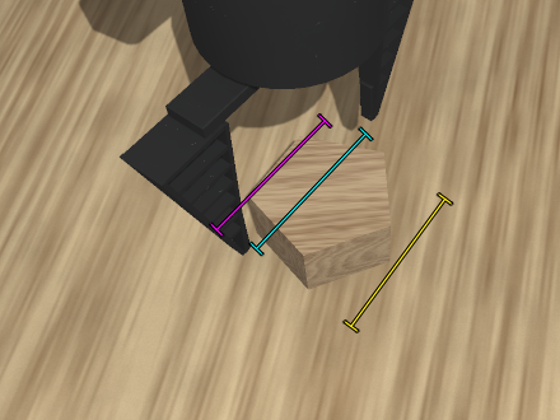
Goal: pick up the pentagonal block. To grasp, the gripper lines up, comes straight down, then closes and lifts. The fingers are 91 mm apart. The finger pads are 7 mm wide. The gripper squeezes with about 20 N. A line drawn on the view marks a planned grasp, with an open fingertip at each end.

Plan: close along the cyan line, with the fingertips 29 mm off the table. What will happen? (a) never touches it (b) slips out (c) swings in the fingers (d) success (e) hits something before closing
d
